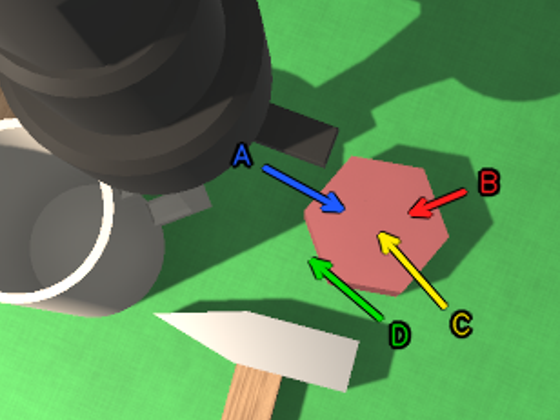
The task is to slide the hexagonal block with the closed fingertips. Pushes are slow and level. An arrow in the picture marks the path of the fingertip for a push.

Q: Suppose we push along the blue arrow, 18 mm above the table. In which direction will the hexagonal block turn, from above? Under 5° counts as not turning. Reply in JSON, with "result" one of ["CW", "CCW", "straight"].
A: {"result": "straight"}
